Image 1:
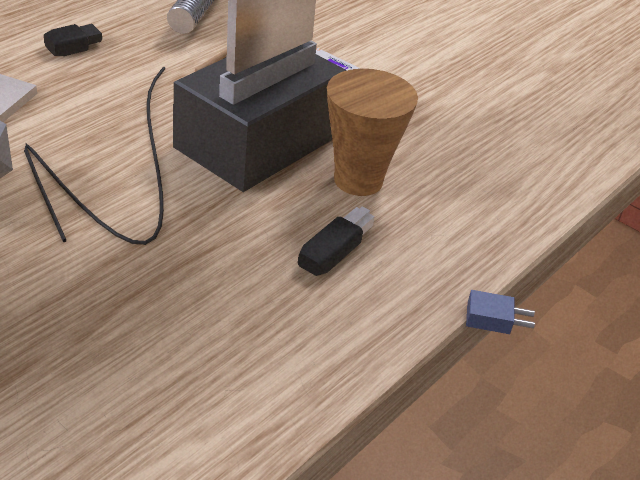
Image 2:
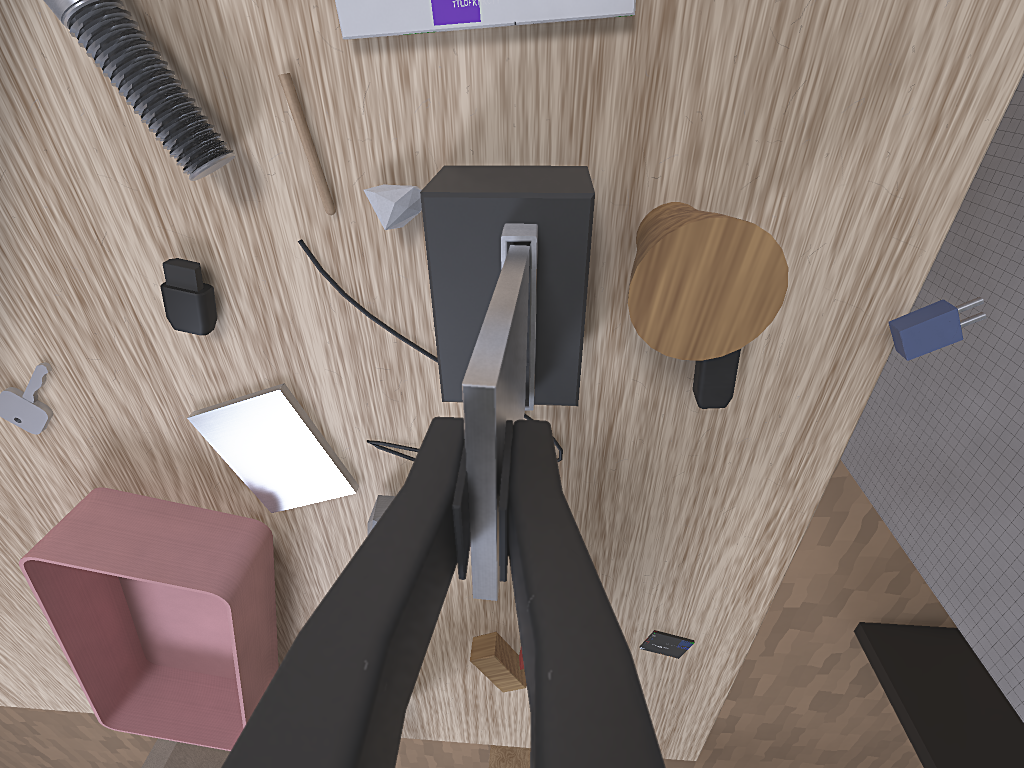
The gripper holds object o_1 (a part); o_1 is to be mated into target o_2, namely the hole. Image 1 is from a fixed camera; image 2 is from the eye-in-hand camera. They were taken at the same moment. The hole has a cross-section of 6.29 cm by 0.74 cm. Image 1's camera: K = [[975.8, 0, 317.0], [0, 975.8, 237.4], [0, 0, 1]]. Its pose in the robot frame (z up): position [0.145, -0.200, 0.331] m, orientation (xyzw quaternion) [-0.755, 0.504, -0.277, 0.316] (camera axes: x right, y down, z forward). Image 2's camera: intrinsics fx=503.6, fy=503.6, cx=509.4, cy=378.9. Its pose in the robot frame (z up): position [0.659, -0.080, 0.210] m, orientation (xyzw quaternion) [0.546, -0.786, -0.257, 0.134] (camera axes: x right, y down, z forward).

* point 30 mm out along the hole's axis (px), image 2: [513, 380]
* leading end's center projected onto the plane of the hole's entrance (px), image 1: [270, 58]
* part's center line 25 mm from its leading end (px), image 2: [510, 373]
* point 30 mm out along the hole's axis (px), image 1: [274, 9]
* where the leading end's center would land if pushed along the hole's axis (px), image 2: [518, 331]
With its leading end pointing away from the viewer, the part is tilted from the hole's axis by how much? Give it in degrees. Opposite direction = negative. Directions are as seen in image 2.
+1
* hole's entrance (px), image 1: [270, 59]
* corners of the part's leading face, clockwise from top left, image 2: [510, 244], [529, 245], [524, 409], [508, 408]
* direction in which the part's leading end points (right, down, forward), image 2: [0.11, -0.53, 0.84]
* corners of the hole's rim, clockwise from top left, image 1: [224, 75], [303, 38], [312, 43], [234, 81]
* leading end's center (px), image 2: [518, 335]
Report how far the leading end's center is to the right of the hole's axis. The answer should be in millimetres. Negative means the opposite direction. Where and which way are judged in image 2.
0
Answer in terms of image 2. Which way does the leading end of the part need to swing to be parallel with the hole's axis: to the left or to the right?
left
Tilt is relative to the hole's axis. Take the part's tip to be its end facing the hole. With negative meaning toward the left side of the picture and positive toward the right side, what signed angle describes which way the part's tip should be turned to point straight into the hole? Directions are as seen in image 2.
-2°
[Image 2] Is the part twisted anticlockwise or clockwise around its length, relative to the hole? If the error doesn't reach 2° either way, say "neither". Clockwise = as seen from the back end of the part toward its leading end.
neither
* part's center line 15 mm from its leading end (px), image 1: [272, 29]
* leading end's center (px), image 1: [270, 54]
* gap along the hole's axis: 3 mm
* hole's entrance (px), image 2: [518, 332]
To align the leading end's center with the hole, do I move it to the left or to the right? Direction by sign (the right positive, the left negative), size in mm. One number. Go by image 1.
0
